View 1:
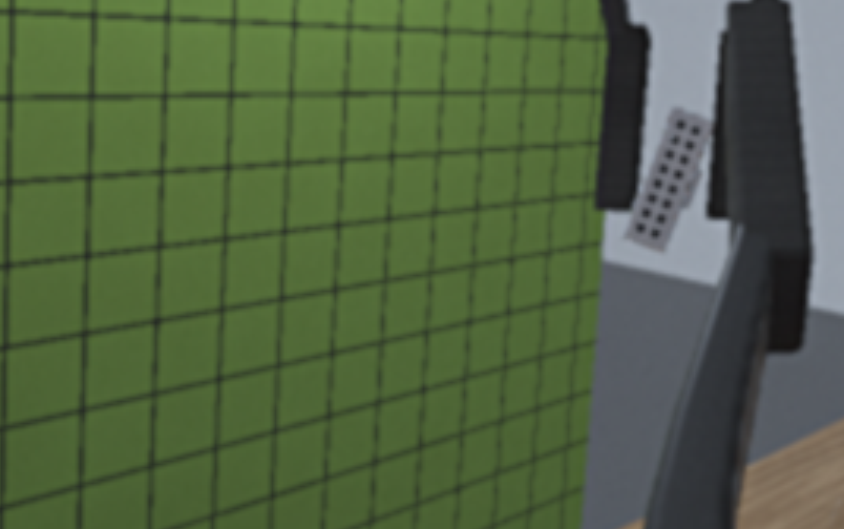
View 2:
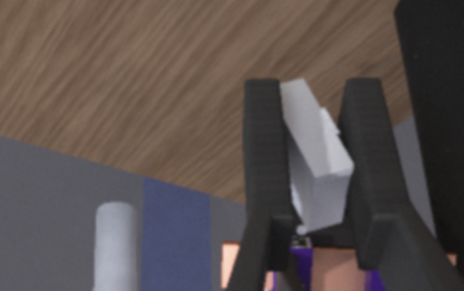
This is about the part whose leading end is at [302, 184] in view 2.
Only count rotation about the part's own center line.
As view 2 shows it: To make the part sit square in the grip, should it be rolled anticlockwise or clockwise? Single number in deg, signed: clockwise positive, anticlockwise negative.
17
